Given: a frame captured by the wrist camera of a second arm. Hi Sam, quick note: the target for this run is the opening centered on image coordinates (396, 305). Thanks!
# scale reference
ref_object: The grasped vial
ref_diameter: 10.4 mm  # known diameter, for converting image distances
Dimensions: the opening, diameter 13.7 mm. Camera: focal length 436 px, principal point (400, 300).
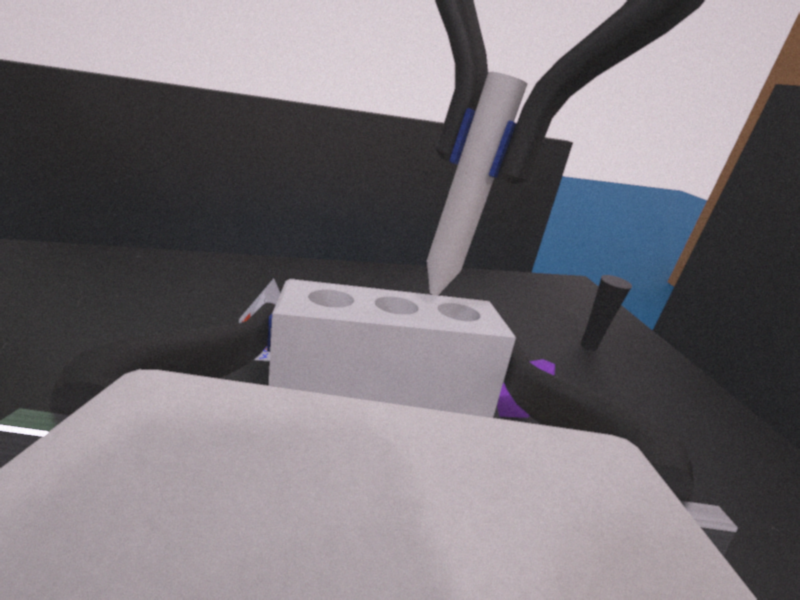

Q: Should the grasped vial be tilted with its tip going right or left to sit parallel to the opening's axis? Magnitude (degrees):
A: 7° right

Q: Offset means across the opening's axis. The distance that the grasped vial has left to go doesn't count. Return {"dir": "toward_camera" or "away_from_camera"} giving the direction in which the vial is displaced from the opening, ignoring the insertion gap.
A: {"dir": "away_from_camera"}

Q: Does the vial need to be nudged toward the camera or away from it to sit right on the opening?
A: Toward it
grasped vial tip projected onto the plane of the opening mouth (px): (431, 307)
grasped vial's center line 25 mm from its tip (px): (461, 215)
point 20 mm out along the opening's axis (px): (407, 241)
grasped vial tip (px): (434, 293)

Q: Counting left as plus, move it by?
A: 10.6 mm

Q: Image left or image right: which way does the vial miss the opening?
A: Image right
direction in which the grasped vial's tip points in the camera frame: [-0.28, 0.89, 0.36]
